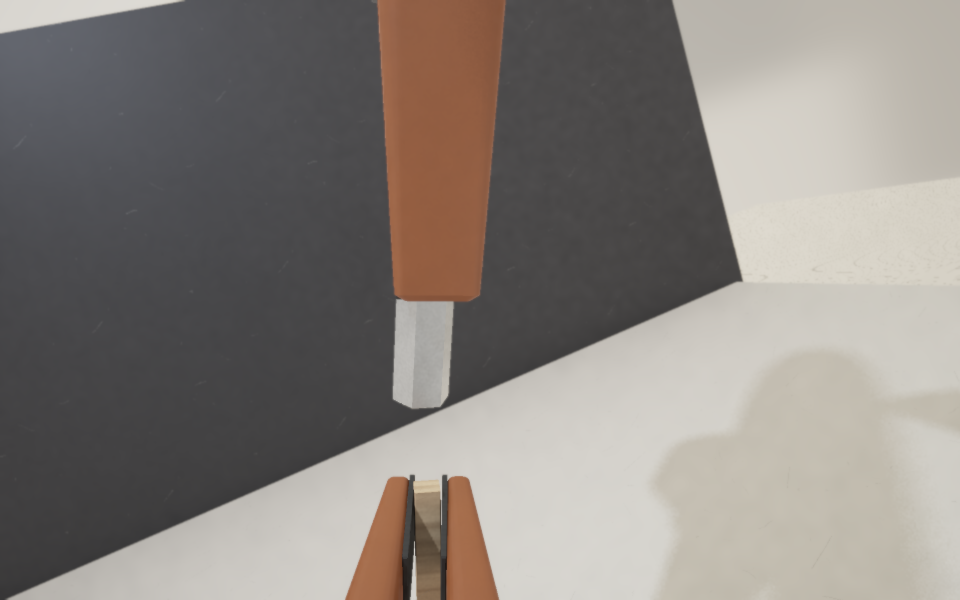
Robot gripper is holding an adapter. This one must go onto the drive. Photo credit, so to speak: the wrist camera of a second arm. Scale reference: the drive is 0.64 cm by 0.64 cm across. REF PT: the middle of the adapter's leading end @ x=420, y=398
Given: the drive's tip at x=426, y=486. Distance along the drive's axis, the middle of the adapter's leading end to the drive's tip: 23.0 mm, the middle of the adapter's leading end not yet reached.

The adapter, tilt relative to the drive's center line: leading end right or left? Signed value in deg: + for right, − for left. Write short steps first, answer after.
Leading end at x=420, y=398
20 mm back along its center line: x=424, y=317
If it were straight, that would be at x=419, y=316
The difference has a component of 5.6 px right
At about 4.34 px/mm, that's 5.6 / 4.34 = 1.3 mm
Its back end leans asin(1.3 / 20) = 4° that way, so its leading end points left
Answer: -4
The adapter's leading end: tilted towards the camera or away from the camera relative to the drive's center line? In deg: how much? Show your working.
If it were straight, the adapter would be seen about 71° from end-on
It's seen about 67° from end-on
Its back end leans 71 - 67 = 4° towards the camera, so its leading end points away from the camera
Answer: Away, 4°
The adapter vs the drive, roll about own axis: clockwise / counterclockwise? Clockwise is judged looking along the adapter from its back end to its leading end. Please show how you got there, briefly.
Across its leading end, its midline runs from x=394, y=399 to x=446, y=396
Matched to the drive, that would run from x=394, y=398 to x=447, y=398
So it's rolled about 10° counterclockwise
Answer: Counterclockwise
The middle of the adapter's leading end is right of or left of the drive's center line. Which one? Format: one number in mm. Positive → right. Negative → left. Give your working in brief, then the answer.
Leading end at x=420, y=398, drive at x=426, y=486
Gap along the axis ≈ 23.0 mm
Pushed straight on, it lands at x=422, y=487
Its miss has a component of 4.1 px left
Scale that way ≈ 4.09 px/mm
Offset = 4.1 / 4.09 = 1.0 mm
Answer: -1.0
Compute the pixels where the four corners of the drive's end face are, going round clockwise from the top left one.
x=413, y=481, x=438, y=479, x=440, y=491, x=414, y=493
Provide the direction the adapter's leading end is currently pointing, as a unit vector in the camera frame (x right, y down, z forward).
[-0.07, 0.97, 0.24]
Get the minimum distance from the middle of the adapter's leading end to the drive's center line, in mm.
1.2 mm
